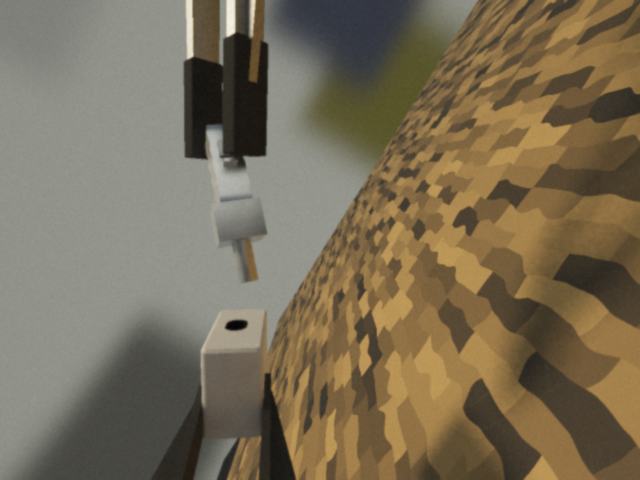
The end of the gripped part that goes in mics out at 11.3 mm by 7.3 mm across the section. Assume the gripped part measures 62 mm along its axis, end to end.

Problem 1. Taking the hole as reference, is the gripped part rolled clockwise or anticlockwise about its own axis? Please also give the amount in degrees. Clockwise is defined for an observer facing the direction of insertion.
13.6° anticlockwise
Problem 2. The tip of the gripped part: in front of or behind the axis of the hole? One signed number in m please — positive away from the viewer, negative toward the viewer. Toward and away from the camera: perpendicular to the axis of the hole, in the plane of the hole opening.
0.0010
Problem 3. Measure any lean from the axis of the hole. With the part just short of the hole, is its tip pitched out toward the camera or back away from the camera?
Out toward the camera
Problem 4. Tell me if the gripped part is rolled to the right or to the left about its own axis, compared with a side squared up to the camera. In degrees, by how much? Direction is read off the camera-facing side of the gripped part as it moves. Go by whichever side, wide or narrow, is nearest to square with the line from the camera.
7.4° right
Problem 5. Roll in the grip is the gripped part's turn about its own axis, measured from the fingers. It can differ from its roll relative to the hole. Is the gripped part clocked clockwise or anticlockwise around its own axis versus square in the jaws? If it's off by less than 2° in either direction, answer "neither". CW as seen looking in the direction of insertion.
clockwise
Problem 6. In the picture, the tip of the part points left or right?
right
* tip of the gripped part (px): (249, 281)
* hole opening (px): (236, 324)
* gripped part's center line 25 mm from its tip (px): (237, 221)
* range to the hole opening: 15.6 cm
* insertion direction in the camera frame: [-0.01, 0.99, 0.13]
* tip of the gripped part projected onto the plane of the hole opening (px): (249, 323)
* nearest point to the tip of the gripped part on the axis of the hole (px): (236, 282)
